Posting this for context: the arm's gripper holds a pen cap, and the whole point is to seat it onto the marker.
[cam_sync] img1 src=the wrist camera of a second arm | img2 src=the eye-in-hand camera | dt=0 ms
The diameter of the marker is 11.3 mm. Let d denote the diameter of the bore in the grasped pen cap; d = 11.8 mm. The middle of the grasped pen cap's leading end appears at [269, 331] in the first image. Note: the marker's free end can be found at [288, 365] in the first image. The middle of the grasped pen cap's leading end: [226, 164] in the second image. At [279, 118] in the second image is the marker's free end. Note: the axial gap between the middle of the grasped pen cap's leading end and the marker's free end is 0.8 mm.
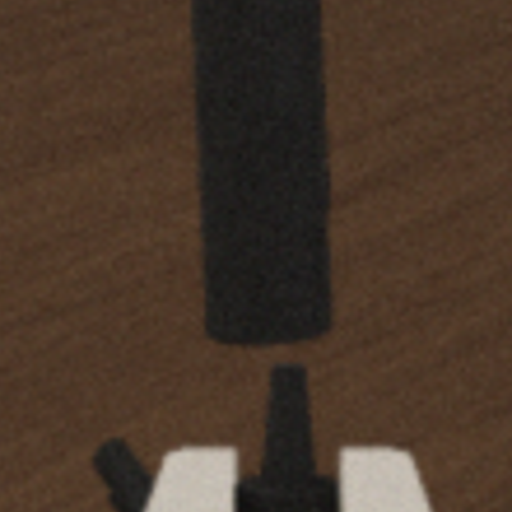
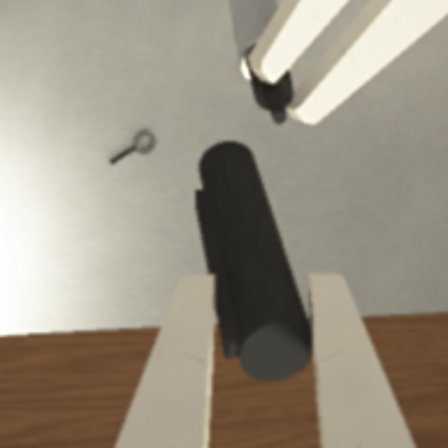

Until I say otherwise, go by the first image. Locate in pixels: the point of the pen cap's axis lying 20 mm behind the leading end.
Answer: [260, 145]

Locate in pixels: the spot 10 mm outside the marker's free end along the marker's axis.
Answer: [288, 260]

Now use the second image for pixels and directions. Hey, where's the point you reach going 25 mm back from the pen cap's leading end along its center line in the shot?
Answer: [245, 232]

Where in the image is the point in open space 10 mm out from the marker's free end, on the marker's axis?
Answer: [285, 142]

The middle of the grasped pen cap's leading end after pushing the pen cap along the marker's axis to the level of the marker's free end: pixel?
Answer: [226, 162]

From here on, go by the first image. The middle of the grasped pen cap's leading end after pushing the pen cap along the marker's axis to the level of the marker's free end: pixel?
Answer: [269, 338]

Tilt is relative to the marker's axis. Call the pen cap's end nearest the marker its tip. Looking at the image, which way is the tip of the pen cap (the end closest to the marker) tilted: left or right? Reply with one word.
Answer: right

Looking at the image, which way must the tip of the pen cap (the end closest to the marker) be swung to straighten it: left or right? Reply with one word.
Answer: left

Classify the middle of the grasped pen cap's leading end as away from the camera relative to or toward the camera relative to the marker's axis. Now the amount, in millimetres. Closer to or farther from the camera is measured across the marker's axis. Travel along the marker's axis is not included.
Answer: 17.5 mm away

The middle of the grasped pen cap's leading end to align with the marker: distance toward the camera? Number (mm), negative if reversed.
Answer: 17.5

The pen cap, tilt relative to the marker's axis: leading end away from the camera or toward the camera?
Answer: Away

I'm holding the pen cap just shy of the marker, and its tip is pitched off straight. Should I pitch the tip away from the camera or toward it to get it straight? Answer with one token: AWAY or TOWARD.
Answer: TOWARD

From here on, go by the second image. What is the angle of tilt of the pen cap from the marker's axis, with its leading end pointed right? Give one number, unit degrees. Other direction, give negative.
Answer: -5.4

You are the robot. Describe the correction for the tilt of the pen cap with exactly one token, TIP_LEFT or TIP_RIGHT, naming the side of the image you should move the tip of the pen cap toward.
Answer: TIP_RIGHT
